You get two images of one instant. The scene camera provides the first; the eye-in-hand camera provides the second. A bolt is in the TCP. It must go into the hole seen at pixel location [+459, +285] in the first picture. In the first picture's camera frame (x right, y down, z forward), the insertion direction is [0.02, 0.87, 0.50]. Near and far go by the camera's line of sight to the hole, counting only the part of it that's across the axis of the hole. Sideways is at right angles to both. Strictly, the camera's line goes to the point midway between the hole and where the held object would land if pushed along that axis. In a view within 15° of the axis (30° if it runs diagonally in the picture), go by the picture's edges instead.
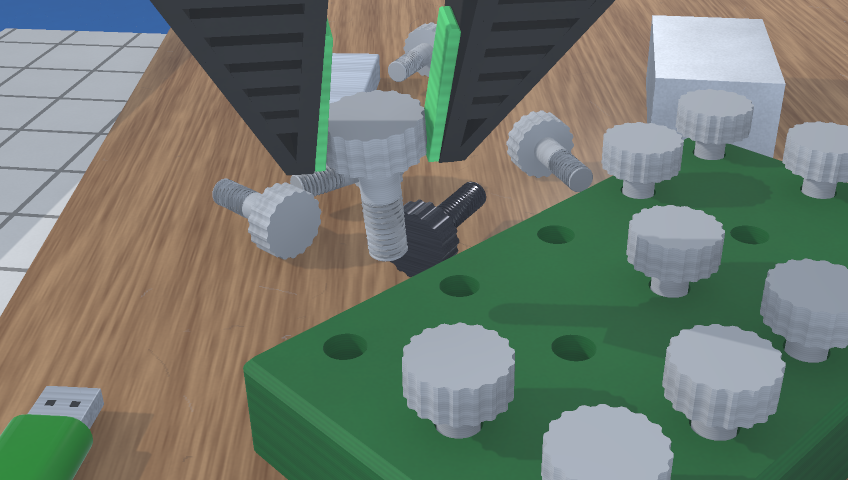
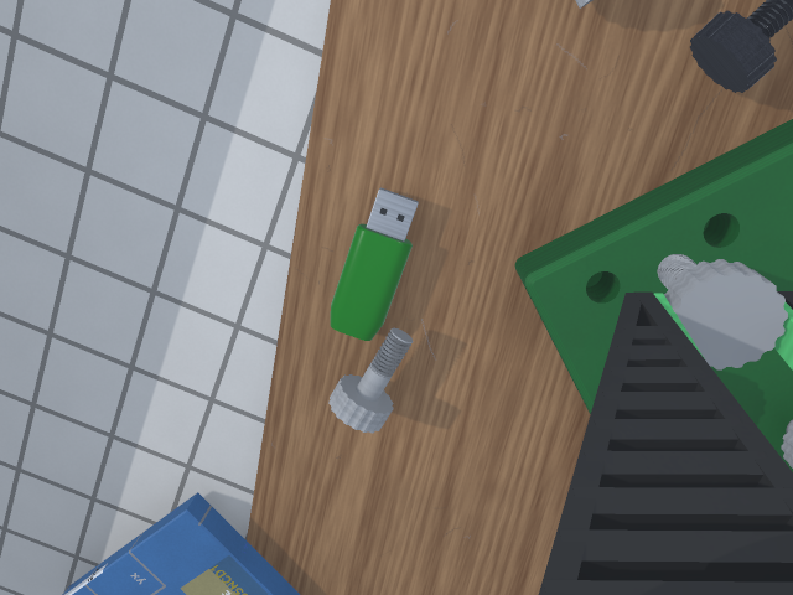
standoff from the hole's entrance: 15.2 mm

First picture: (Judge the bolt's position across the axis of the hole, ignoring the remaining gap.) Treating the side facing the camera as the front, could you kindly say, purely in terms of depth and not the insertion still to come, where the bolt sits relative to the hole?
In front of it

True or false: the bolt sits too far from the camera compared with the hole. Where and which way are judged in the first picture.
False

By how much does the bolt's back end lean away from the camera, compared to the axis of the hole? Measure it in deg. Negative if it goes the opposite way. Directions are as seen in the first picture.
-6

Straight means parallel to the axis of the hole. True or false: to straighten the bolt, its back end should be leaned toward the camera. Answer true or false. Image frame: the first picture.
false
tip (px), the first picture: (388, 250)
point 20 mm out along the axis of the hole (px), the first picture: (459, 203)
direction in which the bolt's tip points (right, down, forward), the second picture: [0.16, -0.36, 0.92]
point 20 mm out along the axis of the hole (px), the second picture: (767, 246)

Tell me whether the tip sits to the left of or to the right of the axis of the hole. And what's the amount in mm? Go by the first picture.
left, 14.5 mm

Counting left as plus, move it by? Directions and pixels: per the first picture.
-14.5 mm
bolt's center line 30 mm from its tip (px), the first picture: (371, 116)
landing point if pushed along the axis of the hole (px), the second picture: (650, 255)
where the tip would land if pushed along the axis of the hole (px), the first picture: (390, 314)

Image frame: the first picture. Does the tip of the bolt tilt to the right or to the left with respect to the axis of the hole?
right

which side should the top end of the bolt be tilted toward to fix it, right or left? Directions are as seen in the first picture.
right
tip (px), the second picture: (674, 269)
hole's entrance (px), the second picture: (721, 230)

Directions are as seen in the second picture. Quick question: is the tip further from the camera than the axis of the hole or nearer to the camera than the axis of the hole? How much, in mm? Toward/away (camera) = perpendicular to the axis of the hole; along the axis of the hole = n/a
nearer, 12.7 mm
